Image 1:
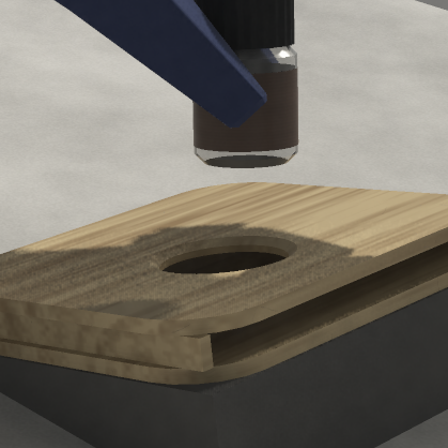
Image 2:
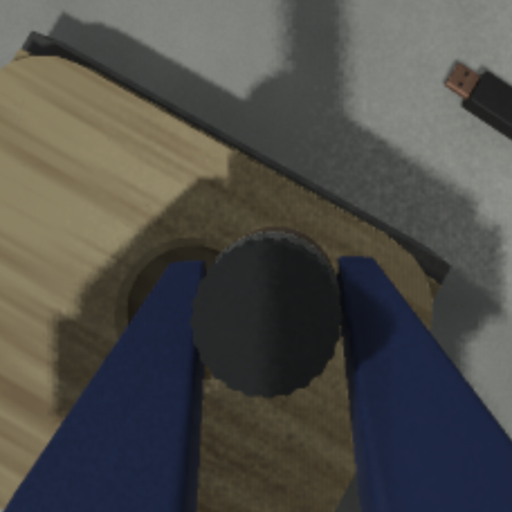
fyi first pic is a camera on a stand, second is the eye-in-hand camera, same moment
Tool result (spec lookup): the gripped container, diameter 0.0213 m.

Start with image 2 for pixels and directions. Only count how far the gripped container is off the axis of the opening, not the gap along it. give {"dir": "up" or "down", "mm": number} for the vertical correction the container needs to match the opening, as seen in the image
{"dir": "down", "mm": 10.8}

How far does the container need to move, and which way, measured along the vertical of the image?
10.8 mm toward the bottom

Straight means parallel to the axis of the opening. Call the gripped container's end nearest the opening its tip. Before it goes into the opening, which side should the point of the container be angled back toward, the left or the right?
It should be angled back toward the left.

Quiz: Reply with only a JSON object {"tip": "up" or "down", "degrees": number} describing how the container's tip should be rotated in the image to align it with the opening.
{"tip": "up", "degrees": 5}

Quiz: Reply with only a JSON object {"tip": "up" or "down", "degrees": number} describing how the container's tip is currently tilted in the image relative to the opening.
{"tip": "down", "degrees": 5}
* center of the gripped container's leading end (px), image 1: (246, 161)
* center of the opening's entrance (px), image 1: (222, 254)
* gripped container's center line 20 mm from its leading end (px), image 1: (244, 64)
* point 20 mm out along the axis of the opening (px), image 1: (213, 164)
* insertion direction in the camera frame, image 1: [0.13, 0.97, 0.19]
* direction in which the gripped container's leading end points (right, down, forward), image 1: [0.04, 0.99, 0.17]
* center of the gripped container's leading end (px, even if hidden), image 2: (276, 286)
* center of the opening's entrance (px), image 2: (192, 315)
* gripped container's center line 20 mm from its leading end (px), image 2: (271, 302)
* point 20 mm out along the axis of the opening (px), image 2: (181, 341)
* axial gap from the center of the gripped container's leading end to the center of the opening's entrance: 0.0237 m
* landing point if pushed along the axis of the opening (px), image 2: (275, 263)
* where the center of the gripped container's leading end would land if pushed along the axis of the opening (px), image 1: (257, 272)

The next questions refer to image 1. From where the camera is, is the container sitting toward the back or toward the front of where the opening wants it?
front

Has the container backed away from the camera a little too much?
No
